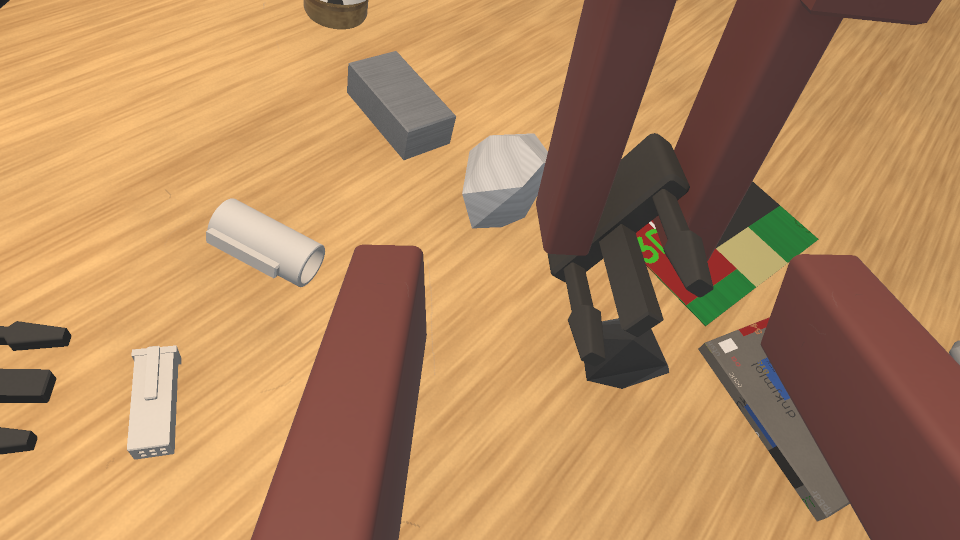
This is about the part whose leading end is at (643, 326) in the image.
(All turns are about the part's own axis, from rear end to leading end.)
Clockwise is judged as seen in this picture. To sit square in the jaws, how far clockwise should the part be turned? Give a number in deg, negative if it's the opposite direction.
-31.3
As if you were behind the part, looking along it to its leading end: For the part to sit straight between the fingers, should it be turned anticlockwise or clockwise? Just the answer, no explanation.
clockwise
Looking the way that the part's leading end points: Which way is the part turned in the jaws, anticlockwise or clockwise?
anticlockwise
